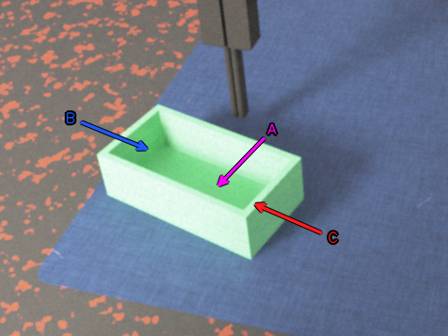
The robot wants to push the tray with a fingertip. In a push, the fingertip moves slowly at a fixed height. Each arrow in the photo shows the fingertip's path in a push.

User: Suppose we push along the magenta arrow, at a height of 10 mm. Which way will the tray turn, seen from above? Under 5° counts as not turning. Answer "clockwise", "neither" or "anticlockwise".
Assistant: clockwise
